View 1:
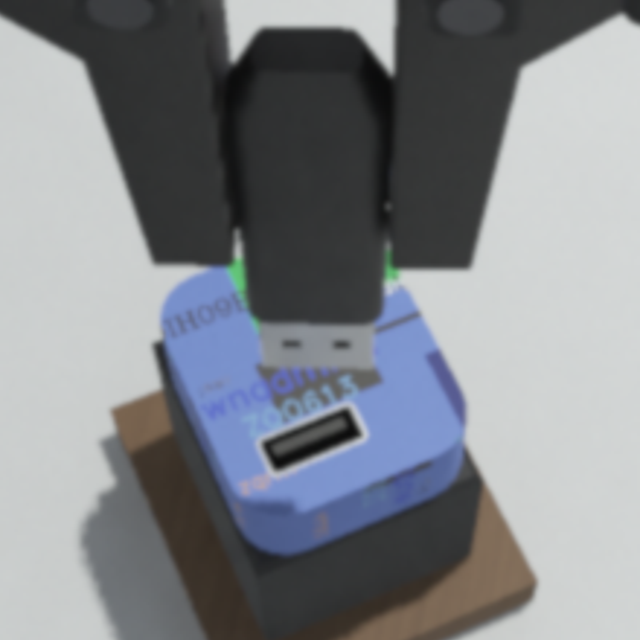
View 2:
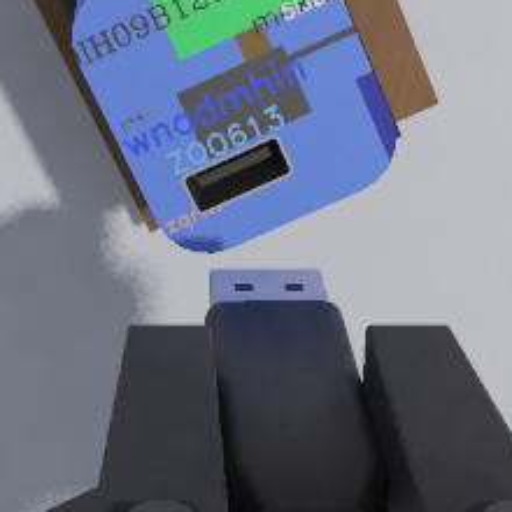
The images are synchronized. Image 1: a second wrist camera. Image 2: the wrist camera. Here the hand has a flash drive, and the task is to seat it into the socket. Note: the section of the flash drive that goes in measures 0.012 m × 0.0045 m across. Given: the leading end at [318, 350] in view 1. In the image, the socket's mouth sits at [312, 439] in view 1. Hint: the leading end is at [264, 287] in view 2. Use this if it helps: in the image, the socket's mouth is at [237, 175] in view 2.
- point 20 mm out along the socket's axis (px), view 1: [307, 367]
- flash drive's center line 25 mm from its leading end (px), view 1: [313, 229]
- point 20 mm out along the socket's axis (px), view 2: [246, 230]
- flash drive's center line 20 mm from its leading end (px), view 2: [278, 363]
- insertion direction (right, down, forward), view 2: [0.00, -0.44, 0.90]
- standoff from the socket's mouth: 29.9 mm
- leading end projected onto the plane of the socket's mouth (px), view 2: [248, 198]
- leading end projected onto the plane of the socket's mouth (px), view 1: [323, 461]
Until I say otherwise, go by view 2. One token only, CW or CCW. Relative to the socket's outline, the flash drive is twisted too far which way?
CW
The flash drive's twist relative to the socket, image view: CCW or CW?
CW
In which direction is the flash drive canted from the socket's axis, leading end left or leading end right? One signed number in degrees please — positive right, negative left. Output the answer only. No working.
0
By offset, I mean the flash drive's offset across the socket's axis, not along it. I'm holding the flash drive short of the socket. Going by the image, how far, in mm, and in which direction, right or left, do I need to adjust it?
0.9 mm, left
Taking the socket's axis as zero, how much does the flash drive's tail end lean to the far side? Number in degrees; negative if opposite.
0
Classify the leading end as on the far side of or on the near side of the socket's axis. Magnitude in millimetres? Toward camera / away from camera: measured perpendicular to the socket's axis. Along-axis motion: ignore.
3.2 mm to the far side
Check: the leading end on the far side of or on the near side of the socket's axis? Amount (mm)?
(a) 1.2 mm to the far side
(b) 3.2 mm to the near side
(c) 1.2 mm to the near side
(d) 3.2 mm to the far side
d
